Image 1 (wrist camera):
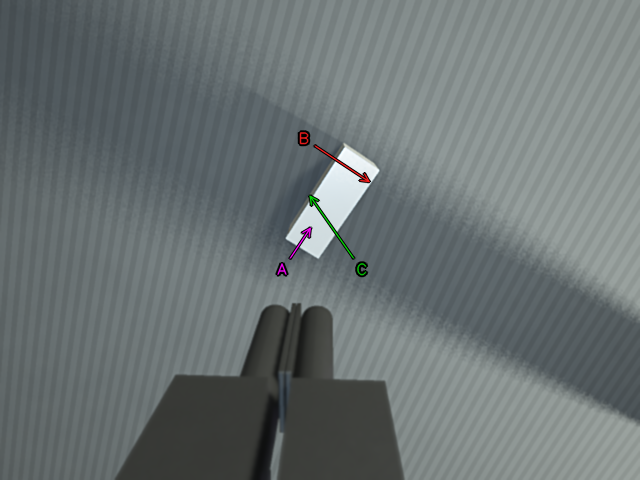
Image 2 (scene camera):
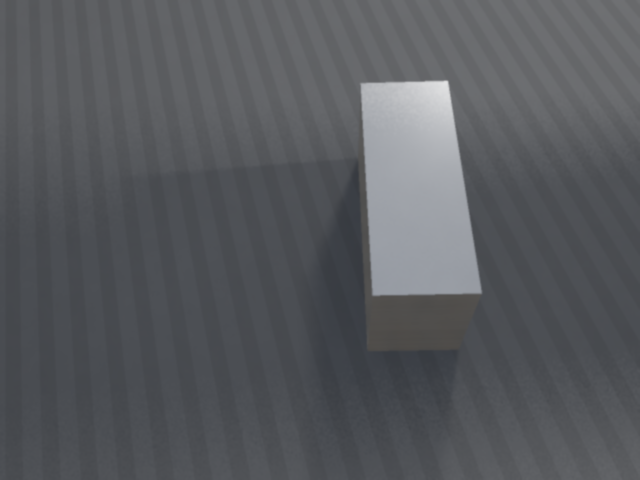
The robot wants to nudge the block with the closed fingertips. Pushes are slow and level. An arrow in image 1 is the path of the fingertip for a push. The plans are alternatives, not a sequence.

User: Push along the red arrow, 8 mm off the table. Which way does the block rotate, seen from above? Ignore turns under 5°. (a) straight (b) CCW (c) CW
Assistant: c

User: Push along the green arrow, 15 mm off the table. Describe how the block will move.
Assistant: It slides, and turns clockwise by about 55° (seen from above).

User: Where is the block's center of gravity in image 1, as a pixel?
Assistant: (331, 199)
